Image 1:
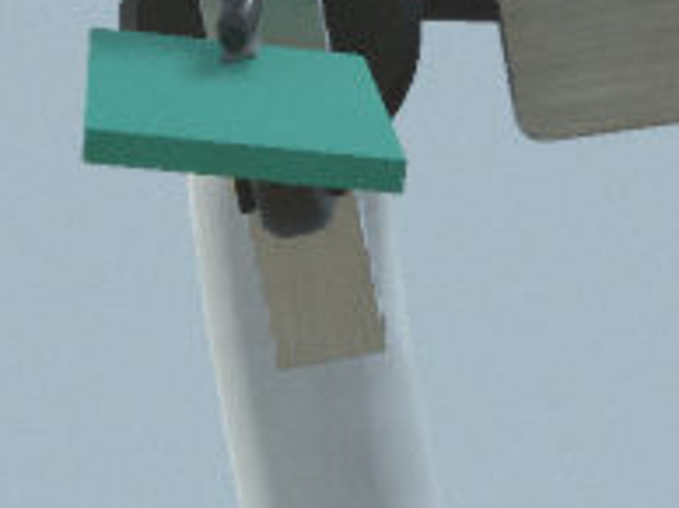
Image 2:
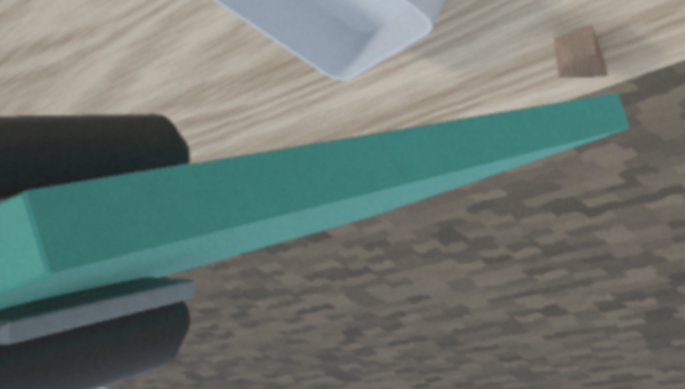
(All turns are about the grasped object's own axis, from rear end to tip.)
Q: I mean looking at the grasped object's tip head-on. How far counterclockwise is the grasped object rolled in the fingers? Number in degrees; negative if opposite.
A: -17.5
